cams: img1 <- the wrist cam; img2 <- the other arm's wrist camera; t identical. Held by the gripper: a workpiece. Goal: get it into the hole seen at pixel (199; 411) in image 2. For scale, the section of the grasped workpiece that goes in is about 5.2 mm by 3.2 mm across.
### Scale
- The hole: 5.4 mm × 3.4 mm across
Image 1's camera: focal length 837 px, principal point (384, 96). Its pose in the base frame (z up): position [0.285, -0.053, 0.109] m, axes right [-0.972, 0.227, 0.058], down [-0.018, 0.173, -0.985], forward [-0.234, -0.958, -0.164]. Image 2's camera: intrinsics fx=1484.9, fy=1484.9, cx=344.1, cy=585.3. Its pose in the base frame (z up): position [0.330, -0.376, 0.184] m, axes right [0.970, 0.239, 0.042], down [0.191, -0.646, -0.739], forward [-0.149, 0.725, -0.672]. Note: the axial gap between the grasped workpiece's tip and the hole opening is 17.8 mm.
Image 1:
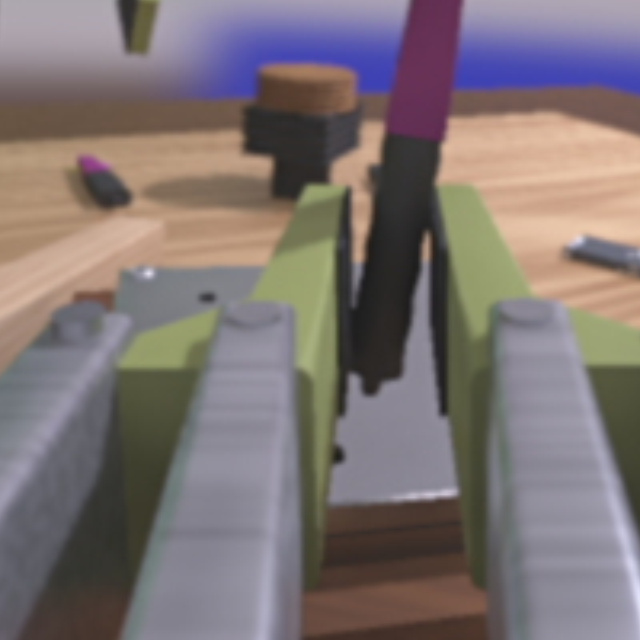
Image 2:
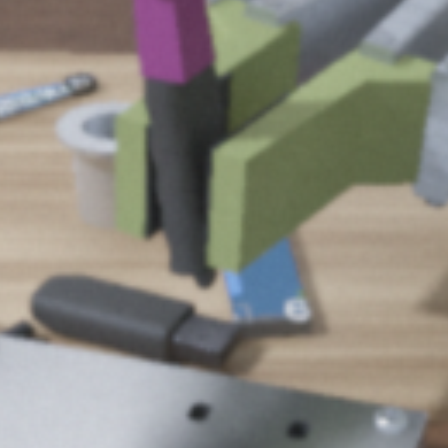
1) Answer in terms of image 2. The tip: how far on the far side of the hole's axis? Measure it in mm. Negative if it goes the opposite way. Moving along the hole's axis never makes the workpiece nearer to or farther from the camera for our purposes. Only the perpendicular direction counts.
13
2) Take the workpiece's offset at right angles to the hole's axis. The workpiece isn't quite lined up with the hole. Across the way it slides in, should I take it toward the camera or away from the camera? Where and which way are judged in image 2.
toward
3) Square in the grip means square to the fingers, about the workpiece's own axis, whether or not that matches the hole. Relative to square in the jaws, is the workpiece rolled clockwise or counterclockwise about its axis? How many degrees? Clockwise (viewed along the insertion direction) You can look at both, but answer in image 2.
Unclear from this view: somewhere between 29 degrees clockwise and 4 degrees counterclockwise. I'd look again from closer, or from another side.
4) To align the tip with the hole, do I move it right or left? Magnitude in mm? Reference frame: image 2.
Left, 2 mm
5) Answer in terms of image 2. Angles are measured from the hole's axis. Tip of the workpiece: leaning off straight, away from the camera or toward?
Toward
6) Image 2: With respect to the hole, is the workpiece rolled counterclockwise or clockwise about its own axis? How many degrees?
Unclear from this view: somewhere between 31 degrees clockwise and 2 degrees counterclockwise. A closer look or another angle would help.
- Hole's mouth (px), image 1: (332, 453)
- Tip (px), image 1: (369, 390)
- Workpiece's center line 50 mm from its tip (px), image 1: (428, 45)
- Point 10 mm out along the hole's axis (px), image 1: (335, 395)
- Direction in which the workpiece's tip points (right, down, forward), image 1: [-0.16, 0.98, 0.15]
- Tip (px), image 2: (207, 285)
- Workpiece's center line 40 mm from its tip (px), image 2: (177, 57)
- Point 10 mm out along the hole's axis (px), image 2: (197, 364)
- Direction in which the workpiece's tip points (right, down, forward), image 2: [0.06, 0.76, 0.65]
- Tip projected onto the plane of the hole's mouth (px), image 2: (209, 370)
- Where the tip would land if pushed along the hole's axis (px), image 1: (362, 503)
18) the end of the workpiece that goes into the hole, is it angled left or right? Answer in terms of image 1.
left
